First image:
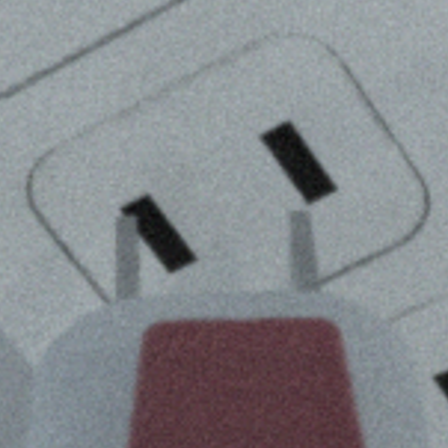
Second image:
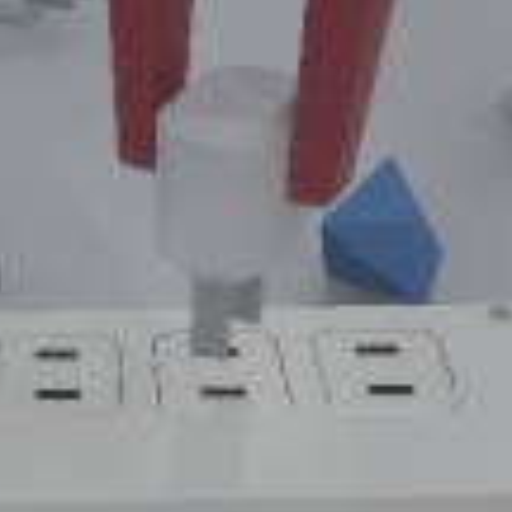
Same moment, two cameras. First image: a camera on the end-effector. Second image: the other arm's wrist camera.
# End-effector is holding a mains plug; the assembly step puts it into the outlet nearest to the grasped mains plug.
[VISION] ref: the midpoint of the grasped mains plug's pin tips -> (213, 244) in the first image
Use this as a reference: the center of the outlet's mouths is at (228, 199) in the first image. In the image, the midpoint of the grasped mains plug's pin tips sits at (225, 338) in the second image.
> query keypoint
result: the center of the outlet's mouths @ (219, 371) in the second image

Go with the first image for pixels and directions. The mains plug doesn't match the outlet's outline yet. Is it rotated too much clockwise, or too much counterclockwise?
It's rotated too much clockwise.
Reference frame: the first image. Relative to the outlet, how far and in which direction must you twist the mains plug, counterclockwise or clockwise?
Twist it 30° counterclockwise.
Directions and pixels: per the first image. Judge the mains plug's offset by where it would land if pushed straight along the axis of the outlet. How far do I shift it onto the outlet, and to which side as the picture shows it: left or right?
1.2 mm to the right
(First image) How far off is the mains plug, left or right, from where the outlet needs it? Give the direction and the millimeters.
1.2 mm left
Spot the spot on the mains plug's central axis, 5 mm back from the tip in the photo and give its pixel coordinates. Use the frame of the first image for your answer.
(216, 287)
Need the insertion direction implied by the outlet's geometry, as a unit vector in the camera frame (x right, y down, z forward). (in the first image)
[0.01, -0.47, 0.88]
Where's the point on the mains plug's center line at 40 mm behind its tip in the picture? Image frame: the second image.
(238, 102)
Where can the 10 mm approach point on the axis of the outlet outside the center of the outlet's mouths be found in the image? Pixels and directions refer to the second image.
(224, 319)
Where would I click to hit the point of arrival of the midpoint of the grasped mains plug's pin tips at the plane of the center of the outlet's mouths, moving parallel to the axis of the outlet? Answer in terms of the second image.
(223, 368)
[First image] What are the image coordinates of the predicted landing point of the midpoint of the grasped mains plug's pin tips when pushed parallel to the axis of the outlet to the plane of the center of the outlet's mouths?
(212, 198)
